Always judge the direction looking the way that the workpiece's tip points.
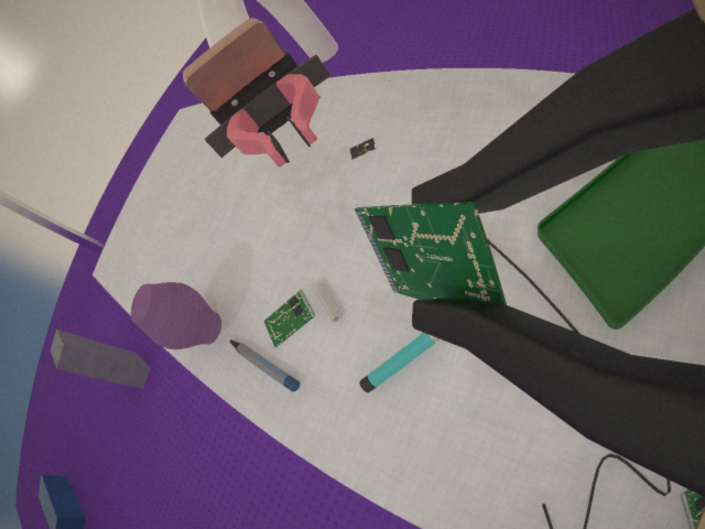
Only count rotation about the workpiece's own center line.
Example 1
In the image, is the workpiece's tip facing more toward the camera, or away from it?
Away
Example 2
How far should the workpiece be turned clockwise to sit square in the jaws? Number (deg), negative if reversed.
32
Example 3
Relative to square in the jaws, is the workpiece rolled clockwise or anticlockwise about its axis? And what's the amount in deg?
Anticlockwise, 32°
